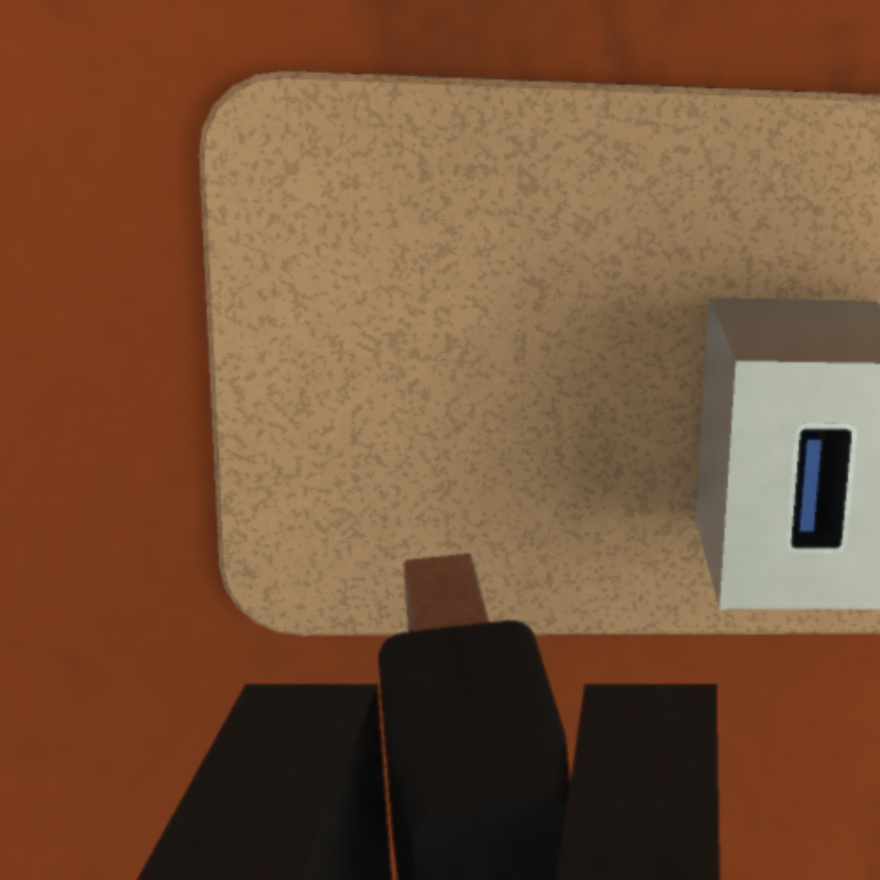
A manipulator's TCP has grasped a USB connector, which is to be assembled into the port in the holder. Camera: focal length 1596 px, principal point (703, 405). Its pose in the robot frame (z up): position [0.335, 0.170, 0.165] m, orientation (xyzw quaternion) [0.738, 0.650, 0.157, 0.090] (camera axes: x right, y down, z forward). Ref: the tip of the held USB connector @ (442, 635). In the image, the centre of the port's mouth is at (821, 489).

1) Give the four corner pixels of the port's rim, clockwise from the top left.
(800, 428), (852, 428), (841, 548), (790, 548)
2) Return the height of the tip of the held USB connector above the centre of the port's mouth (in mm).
43.9 mm
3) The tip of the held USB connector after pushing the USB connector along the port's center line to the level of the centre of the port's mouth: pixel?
(460, 412)
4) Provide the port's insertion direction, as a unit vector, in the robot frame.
[0.00, 0.00, -1.00]
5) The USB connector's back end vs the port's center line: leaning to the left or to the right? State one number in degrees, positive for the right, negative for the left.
7
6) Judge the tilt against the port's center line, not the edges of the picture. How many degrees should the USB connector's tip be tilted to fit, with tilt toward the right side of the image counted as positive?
7°
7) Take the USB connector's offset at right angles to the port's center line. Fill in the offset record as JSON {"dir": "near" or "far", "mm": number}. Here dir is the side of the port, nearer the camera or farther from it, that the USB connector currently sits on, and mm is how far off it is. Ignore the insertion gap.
{"dir": "near", "mm": 15.6}
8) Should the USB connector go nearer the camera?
No
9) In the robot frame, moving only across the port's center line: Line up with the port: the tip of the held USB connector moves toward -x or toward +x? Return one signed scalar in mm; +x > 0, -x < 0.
12.9
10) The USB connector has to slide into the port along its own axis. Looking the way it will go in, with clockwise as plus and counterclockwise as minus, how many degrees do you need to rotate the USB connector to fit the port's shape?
+3°
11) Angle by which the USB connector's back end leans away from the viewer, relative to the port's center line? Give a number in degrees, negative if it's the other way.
2
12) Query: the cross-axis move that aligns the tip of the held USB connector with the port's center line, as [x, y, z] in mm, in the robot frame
[12.9, 32.9, 0.0]
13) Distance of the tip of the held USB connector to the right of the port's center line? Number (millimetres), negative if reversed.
-31.8
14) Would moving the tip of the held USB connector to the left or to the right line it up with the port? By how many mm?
Right, 31.8 mm
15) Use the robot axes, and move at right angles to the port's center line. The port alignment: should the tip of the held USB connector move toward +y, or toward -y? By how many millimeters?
+y, 32.9 mm
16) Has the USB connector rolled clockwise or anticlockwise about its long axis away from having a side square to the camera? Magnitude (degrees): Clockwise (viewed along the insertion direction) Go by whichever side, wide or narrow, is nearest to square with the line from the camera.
Clockwise, 7°
